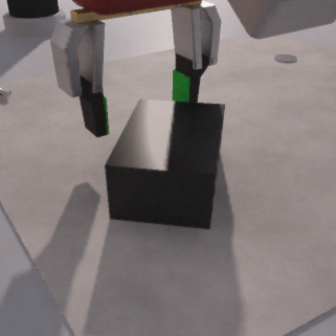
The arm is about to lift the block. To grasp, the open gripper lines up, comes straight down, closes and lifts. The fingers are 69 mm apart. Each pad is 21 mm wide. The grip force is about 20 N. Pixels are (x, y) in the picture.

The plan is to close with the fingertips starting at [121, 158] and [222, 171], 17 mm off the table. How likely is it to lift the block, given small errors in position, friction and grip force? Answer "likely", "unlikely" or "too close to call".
likely
